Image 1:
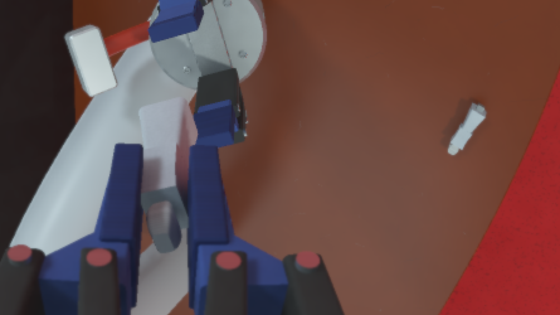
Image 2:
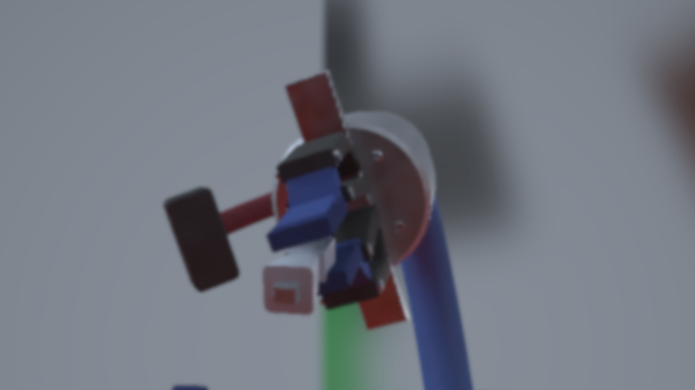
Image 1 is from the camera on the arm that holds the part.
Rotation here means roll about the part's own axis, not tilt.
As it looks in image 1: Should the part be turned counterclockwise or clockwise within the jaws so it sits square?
clockwise
